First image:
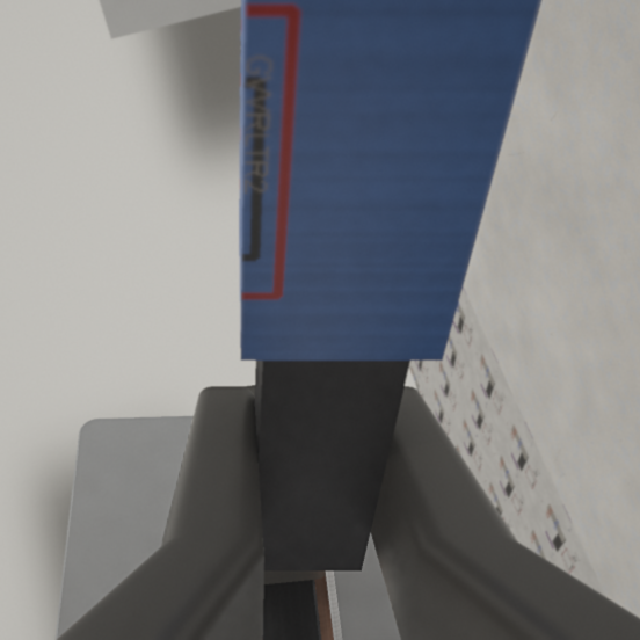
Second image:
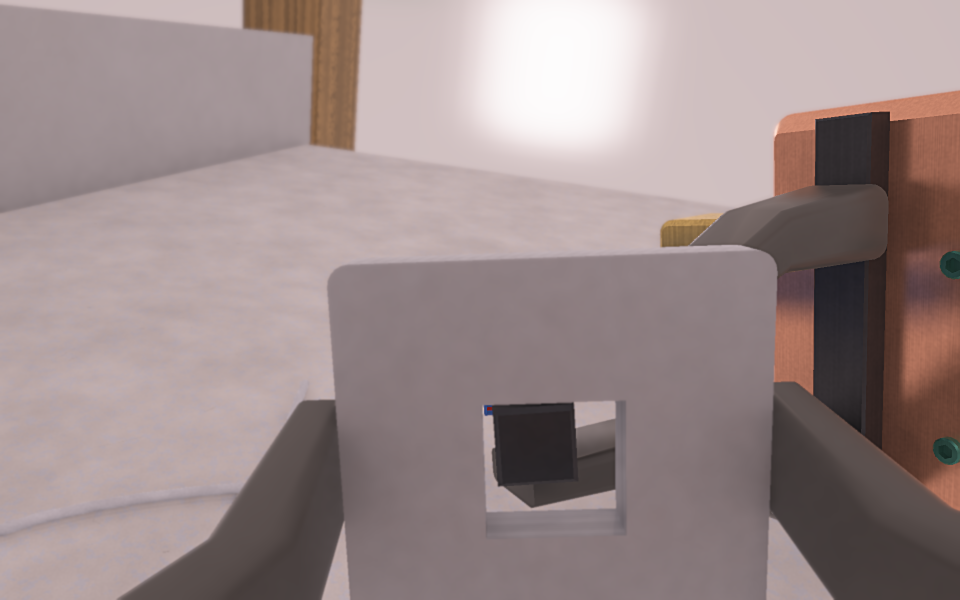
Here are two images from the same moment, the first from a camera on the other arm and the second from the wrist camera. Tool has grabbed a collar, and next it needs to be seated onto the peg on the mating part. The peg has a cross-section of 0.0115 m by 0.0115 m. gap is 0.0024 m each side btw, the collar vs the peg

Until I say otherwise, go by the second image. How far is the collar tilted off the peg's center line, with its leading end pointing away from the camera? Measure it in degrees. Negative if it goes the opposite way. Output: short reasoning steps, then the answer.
If it were straight, the collar would be seen about 22° from end-on
It's seen about 22° from end-on
Its rear end leans 22 - 22 = 0°
So: 0

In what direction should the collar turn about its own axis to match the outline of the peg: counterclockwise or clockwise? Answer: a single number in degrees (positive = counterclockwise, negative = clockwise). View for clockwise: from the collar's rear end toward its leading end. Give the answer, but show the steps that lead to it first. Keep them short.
Across its leading end, its midline runs from (352, 454) to (748, 442)
Matched to the peg, that would run from (352, 461) to (748, 435)
So it's rolled about 2° clockwise
So: +2

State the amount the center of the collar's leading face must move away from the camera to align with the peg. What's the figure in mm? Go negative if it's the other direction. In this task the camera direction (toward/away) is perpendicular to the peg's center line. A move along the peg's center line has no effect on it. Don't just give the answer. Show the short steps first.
The second image: leading end at (549, 448), peg at (536, 447)
The first image: leading end at (266, 578), peg at (303, 525)
Let g be the gap along the axis, d the offset away from the second image's camera, and s the offset to the right in the second image
s ≈ 1.7 mm
In the second image it looks 0.5 mm out along the axis: 0.37 g + 0.93 d - 0.02 s = 0.5
In the first image it looks 6.7 mm out along the axis: 0.5 g - 0.01 d + 0.86 s = 6.7
Solving: g = 10.4 mm, d = -3.6 mm
So: +3.6
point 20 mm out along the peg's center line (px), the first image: (293, 605)
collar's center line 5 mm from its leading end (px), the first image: (265, 597)
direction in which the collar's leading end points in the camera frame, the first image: [0.00, -0.71, -0.71]
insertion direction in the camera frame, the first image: [0.00, -0.72, -0.70]
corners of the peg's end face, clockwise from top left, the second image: (497, 415), (570, 410), (573, 479), (502, 483)
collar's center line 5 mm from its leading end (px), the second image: (553, 464)
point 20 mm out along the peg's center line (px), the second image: (550, 514)
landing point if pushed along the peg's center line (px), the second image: (542, 420)
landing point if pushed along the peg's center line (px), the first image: (269, 534)

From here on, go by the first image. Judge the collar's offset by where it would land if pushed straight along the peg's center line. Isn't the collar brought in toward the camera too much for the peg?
Yes

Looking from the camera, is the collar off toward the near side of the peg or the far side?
Near side
